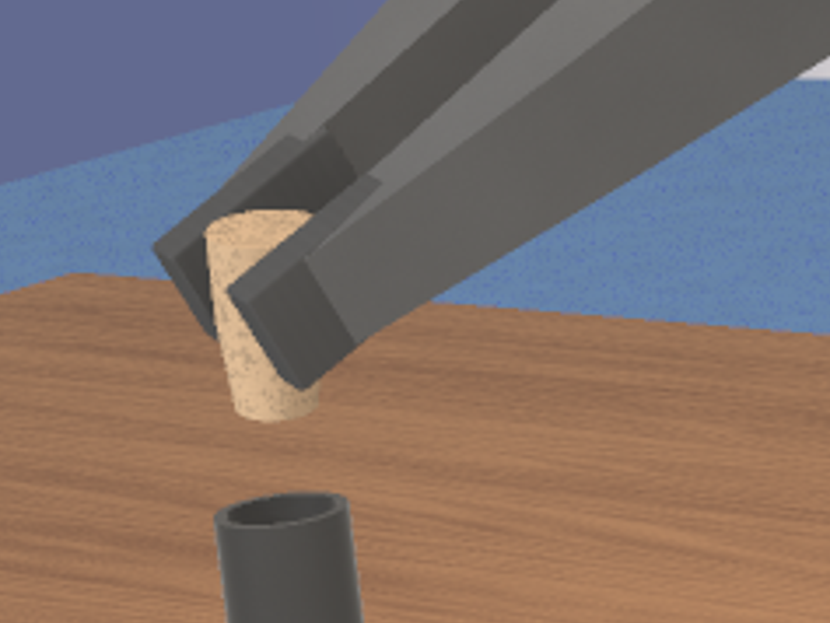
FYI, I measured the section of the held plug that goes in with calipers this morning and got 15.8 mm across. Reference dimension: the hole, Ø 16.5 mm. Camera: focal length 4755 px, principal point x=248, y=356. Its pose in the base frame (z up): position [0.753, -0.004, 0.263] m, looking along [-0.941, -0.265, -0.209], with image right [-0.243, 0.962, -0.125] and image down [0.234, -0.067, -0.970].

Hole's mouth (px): x=280, y=509
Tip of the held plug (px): x=277, y=405
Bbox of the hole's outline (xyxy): [224, 494, 337, 525]
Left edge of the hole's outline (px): x=224, y=516
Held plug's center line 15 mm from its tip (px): x=269, y=308
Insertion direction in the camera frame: [0.12, 0.97, 0.21]
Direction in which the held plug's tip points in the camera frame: [0.07, 0.93, 0.35]
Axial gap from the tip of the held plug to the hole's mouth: 16.2 mm
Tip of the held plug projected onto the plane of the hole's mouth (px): x=290, y=514
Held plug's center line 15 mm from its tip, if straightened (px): x=264, y=304

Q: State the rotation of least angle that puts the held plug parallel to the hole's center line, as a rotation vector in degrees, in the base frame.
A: [5, -7, 0]

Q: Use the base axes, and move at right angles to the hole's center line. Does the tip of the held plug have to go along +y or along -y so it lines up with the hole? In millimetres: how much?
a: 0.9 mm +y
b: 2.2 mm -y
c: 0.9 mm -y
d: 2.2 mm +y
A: b

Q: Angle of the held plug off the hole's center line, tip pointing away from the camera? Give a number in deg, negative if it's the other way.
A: 8

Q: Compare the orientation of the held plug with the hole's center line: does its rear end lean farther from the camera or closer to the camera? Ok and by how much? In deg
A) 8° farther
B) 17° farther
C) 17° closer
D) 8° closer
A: D

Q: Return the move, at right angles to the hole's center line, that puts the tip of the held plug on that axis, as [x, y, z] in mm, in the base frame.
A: [-3.0, -2.2, 0.0]

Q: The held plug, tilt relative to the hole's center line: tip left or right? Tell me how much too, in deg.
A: 3° left

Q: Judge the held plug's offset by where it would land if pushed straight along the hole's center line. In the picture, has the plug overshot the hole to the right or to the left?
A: It has overshot to the right.

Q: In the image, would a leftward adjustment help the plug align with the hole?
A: Yes

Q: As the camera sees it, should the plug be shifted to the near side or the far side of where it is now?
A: the far side

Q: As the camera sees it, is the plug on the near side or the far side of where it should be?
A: the near side
